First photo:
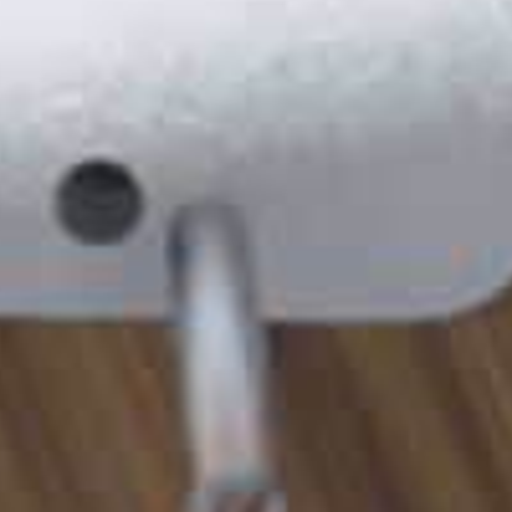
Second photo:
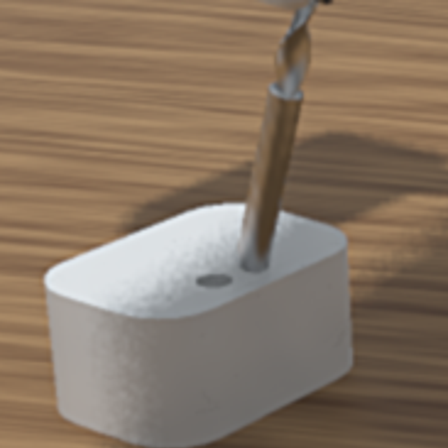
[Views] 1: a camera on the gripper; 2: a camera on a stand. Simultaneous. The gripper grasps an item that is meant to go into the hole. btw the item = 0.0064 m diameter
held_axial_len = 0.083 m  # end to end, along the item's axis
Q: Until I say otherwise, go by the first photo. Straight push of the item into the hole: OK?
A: Not yet. Swing the item's back end 2.8 degrees left and 14.8 degrees up in the image, pivoting on its leading end. Shift the item 8.2 mm left and 1.9 mm up in the image. Then push it straight in.
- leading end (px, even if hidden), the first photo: [207, 230]
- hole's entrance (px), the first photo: [98, 202]
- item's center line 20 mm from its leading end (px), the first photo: [221, 370]
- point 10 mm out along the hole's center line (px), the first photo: [92, 233]
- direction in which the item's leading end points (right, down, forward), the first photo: [-0.05, -0.38, 0.92]
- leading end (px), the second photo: [251, 265]
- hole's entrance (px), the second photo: [214, 280]
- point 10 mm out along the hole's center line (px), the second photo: [210, 230]
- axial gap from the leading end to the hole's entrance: 0.8 mm
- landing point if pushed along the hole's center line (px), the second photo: [251, 269]
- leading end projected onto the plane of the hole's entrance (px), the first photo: [207, 228]

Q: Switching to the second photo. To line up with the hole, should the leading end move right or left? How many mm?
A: 7.0 mm left

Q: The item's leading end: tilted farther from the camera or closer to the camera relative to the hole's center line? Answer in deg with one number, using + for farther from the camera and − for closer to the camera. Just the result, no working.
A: 8.2
